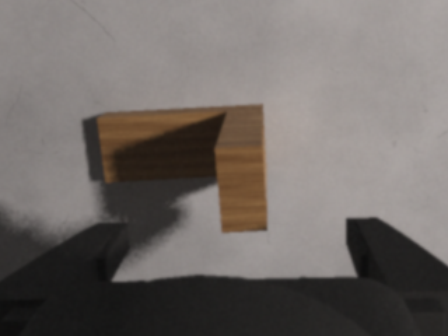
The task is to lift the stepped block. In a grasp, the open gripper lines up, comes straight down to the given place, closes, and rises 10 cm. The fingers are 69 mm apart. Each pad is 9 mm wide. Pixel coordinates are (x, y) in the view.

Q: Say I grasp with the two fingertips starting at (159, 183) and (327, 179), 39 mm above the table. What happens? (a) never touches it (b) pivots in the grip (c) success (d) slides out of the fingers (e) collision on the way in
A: c
